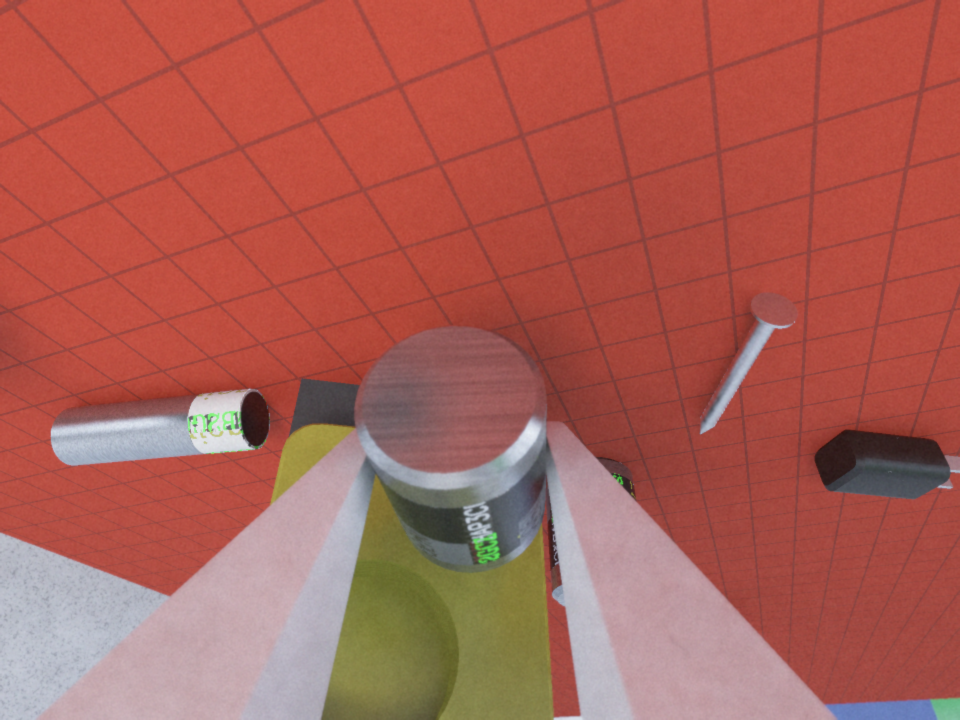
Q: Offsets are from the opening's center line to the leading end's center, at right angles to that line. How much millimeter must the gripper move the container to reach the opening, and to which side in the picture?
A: 11.0 mm to the left
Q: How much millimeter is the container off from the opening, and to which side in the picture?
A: 11.0 mm to the right
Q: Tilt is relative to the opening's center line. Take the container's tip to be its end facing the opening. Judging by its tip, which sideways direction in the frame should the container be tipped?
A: Left
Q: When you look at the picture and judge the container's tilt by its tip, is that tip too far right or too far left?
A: The tip is too far right.
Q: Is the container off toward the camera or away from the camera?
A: away from the camera
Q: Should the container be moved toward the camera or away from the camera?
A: toward the camera
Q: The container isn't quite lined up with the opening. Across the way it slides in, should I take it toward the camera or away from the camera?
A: toward
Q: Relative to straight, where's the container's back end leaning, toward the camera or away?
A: It's leaning toward the camera.
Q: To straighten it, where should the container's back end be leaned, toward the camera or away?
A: It should be leaned away from the camera.
